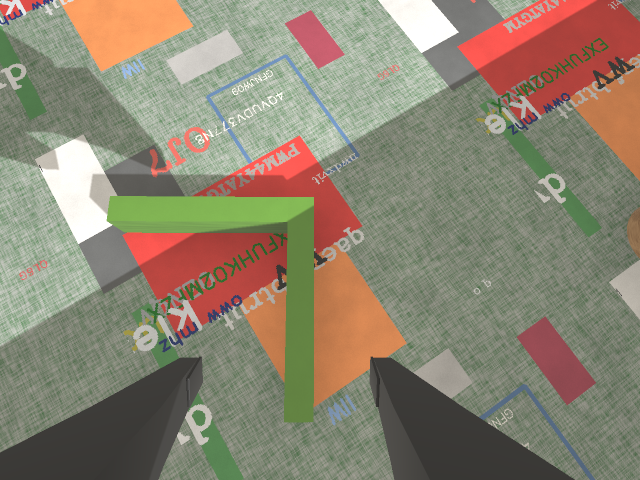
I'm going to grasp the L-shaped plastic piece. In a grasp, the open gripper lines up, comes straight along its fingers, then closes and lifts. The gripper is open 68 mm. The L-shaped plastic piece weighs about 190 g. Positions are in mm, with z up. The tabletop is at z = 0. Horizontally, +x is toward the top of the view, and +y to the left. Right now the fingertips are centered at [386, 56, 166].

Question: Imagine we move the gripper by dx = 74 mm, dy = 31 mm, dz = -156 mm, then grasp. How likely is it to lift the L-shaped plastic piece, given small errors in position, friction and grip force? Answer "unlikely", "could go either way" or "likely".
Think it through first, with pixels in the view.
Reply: Open fingertips: [219, 265] and [303, 265]
Their height above the table: 10 mm
Way in: a finger hits the L-shaped plastic piece at [302, 281].
Answer: unlikely

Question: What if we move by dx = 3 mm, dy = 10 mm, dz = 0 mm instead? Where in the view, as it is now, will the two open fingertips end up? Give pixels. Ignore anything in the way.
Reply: [179, 362] and [346, 362]
